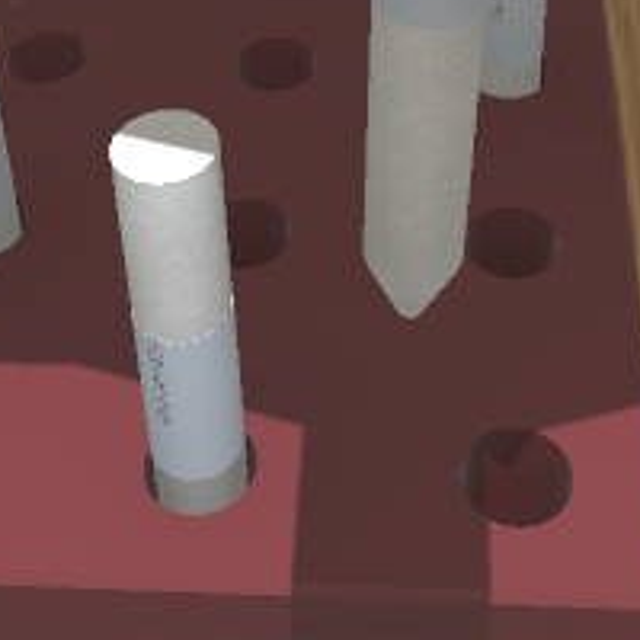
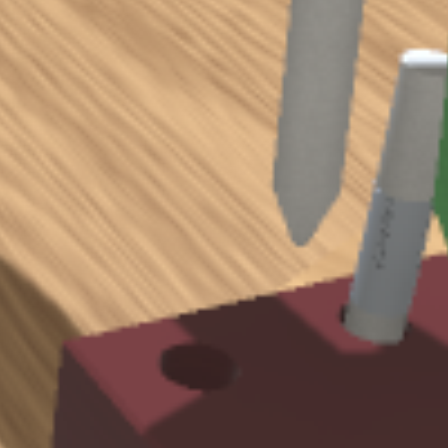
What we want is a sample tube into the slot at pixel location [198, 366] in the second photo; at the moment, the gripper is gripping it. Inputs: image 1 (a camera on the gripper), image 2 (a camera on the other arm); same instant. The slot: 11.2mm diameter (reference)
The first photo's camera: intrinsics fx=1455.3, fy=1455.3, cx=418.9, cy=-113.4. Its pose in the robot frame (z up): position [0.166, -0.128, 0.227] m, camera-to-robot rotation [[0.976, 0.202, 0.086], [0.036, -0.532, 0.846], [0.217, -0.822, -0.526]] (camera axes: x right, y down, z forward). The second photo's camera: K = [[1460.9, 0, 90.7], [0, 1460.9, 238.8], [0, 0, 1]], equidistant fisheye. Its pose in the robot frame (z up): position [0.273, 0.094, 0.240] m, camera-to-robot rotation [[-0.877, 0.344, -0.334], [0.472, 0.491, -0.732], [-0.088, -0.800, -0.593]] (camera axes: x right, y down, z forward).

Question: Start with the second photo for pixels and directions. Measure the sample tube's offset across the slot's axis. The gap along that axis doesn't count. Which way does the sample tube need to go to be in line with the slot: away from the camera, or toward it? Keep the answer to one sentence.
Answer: It needs to go toward the camera.

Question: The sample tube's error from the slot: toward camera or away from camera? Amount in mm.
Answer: Away from camera, 4 mm.

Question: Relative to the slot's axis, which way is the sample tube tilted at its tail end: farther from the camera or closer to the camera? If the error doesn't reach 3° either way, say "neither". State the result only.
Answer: neither

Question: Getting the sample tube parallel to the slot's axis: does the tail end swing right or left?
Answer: right

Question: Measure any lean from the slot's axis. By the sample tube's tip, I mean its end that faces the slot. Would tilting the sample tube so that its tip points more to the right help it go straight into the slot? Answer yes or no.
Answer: no
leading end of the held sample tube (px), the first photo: [409, 308]
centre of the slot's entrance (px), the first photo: [516, 476]
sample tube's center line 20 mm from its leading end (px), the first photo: [419, 156]
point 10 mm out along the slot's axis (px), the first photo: [521, 409]
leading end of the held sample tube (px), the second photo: [299, 241]
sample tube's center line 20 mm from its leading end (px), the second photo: [316, 103]
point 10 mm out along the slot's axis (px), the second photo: [208, 306]
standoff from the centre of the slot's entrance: 20 mm
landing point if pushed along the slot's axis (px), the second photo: [275, 362]
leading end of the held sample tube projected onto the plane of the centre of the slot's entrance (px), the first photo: [408, 444]
